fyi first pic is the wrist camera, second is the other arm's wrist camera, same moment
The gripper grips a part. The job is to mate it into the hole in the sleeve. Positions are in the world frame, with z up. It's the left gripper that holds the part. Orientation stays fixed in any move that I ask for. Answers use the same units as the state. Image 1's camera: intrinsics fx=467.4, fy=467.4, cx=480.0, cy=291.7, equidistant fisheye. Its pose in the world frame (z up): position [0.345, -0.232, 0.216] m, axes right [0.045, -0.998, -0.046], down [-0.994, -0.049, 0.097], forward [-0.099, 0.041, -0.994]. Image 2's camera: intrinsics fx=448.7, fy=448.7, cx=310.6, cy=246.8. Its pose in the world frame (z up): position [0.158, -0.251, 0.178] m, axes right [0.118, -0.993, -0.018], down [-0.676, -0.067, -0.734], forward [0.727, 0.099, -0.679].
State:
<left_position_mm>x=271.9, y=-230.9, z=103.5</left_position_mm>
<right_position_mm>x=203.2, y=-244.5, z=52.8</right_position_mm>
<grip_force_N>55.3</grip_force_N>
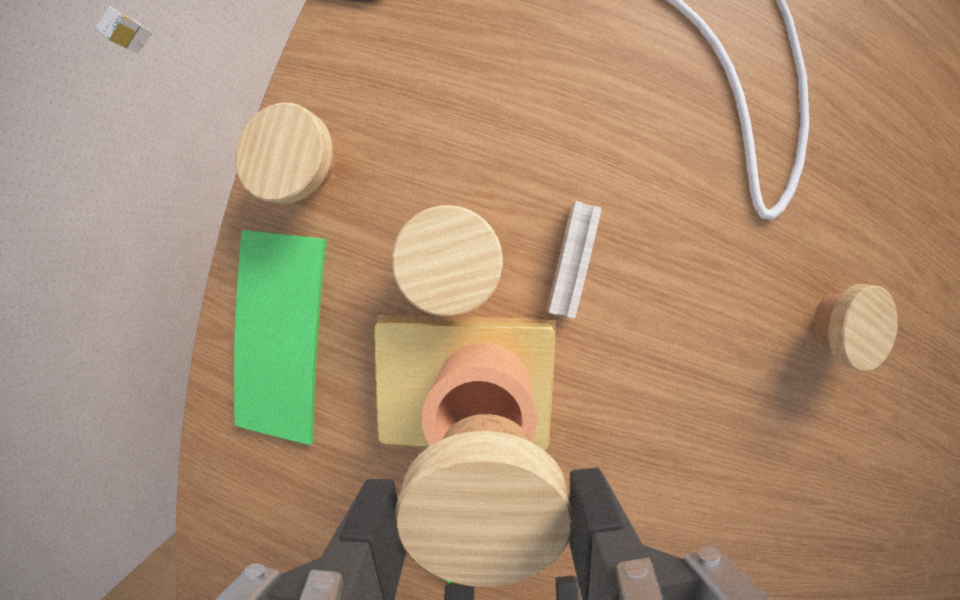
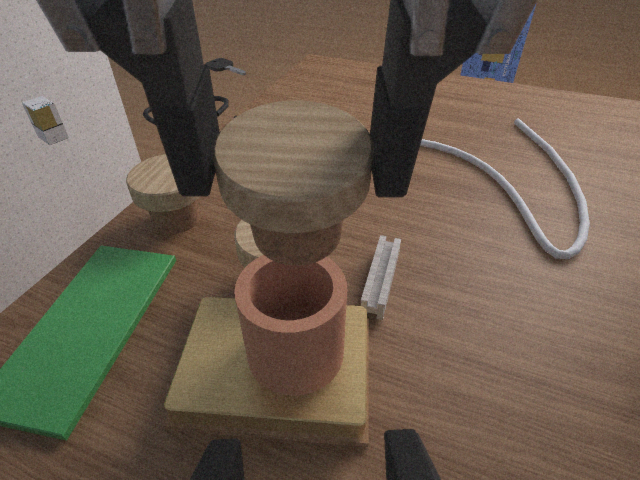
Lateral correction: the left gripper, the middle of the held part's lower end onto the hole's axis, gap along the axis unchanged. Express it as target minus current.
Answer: x=0.1, y=3.7, z=0.0
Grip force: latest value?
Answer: 55.3 N
